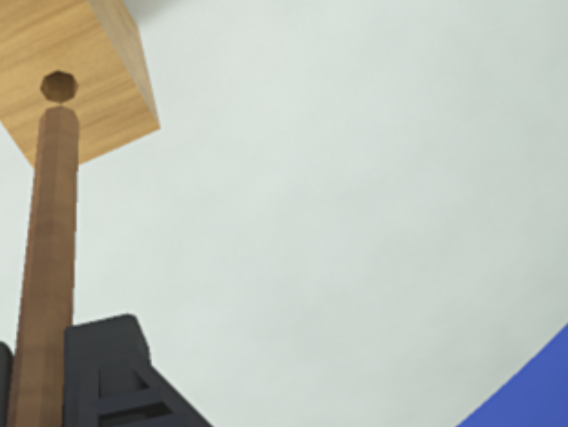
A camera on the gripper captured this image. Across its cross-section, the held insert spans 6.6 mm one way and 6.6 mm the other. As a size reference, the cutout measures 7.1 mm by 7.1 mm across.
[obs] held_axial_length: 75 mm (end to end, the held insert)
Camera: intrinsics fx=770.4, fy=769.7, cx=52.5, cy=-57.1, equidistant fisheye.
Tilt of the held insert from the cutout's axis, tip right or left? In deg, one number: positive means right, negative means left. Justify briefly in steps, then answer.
Tip at x=59, y=120
50 mm back along its center line: x=44, y=338
If it were straight, that would be at x=62, y=332
The difference has a component of 18.0 px left
At about 7.92 px/mm, that's 18.0 / 7.92 = 2.3 mm
Its tail end leans asin(2.3 / 50) = 3° that way, so its tip points right
Answer: 3
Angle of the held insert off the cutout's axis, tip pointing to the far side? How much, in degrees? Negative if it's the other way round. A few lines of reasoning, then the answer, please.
If it were straight, the held insert would be seen about 33° from end-on
It's seen about 35° from end-on
Its tail end leans 35 - 33 = 2° to the far side, so its tip points to the near side
Answer: -2
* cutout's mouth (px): x=59, y=87
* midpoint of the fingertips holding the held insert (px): x=44, y=352
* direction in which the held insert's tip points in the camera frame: [0.05, -0.37, 0.93]
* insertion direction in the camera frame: [0.00, -0.34, 0.94]
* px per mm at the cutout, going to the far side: 4.4
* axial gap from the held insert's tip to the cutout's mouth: 11.7 mm
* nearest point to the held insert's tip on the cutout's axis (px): x=59, y=120
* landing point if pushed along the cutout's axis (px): x=59, y=87
